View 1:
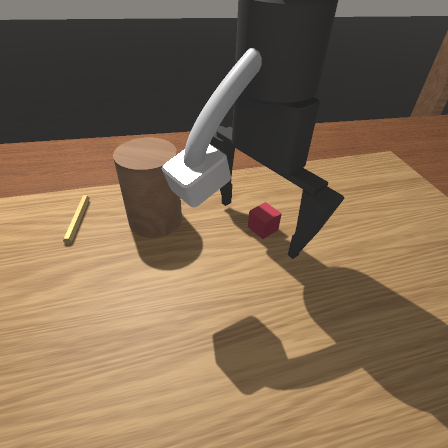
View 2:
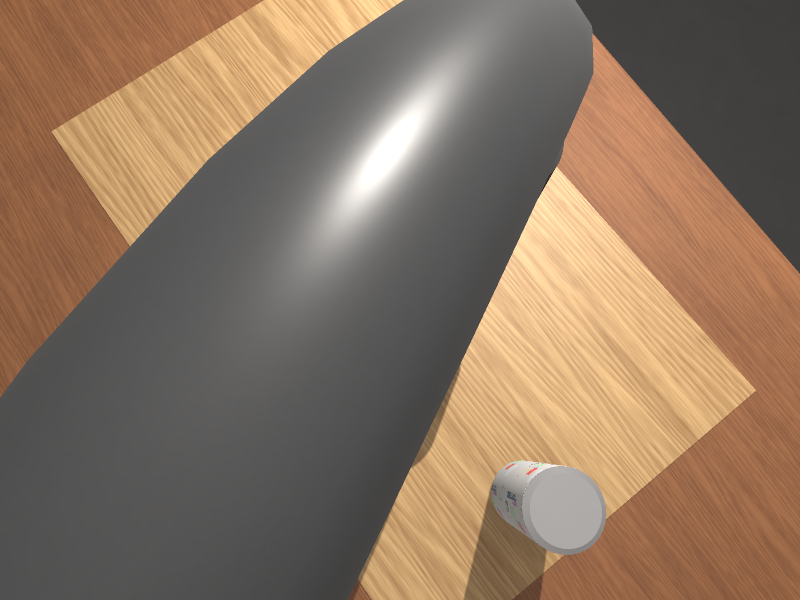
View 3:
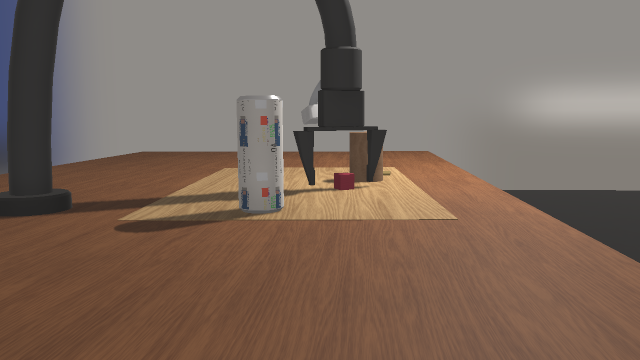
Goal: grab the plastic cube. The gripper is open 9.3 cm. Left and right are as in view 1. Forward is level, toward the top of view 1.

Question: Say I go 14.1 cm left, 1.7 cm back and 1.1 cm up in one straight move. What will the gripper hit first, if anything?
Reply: The cylinder
